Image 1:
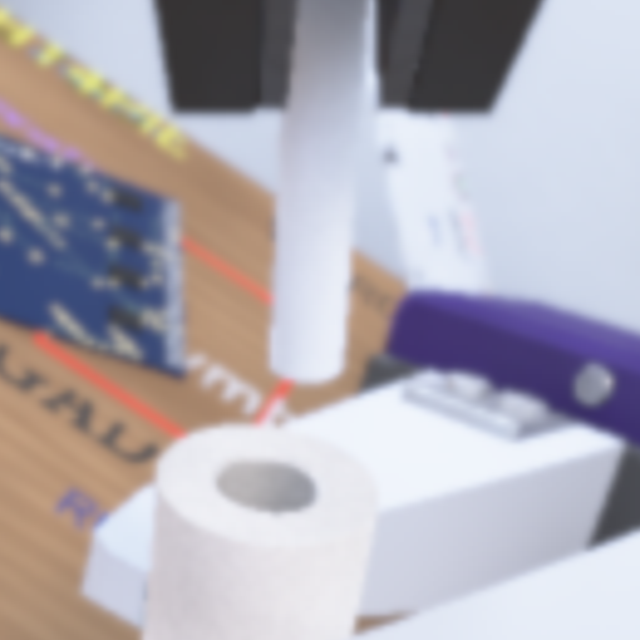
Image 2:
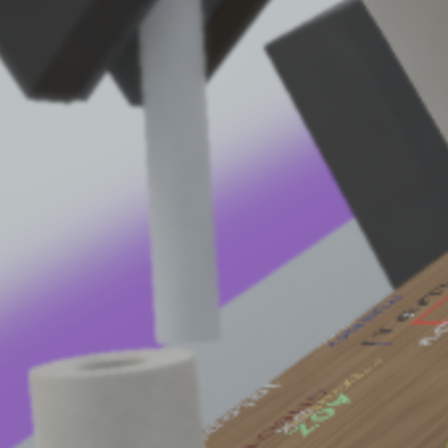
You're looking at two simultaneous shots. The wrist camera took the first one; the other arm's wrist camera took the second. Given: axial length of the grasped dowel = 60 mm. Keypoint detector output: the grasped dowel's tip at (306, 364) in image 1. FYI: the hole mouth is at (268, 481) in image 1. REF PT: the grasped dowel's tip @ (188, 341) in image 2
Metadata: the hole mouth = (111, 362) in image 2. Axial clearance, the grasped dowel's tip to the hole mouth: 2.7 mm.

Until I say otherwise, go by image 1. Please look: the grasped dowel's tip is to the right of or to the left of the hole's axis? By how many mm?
1.6 mm right
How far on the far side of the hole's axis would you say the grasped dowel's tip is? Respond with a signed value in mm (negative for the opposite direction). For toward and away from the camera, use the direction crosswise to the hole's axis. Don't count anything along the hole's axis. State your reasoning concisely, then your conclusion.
Image 1: tip at (306, 364), hole at (268, 481)
Image 2: tip at (188, 341), hole at (111, 362)
Let g be the gap along the axis, d the offset away from image 1's camera, and s the offset to the right in image 1
s ≈ 1.6 mm
In image 1 it looks 9.6 mm out along the axis: 0.85 g + 0.52 d = 9.6
In image 2 it looks 1.1 mm out along the axis: 0.99 g - 0.1 d - 0.07 s = 1.1
Solving: g = 2.7 mm, d = 14.1 mm
Final answer: +14.1
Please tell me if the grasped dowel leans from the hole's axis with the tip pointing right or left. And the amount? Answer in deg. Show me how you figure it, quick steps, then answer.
Tip at (306, 364)
20 mm back along its center line: (320, 106)
If it were straight, that would be at (345, 107)
The difference has a component of 24.2 px left
At about 14.21 px/mm, that's 24.2 / 14.21 = 1.7 mm
Its rear end leans asin(1.7 / 20) = 5° that way, so its tip points right
Final answer: 5 degrees right
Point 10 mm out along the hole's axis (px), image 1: (285, 357)
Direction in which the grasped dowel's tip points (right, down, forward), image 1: [0.00, 0.78, 0.63]
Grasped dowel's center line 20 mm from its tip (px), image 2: (175, 116)
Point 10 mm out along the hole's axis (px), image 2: (100, 260)
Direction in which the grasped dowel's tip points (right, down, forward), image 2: [0.05, 0.99, -0.14]
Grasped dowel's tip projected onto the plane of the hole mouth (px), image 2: (192, 371)
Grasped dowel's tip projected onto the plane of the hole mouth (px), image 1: (301, 394)
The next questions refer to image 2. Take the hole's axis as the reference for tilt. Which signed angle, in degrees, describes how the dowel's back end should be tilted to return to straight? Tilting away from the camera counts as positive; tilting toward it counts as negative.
-4°
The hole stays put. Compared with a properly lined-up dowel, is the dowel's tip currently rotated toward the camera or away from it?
The tip is rotated 4° toward the camera.
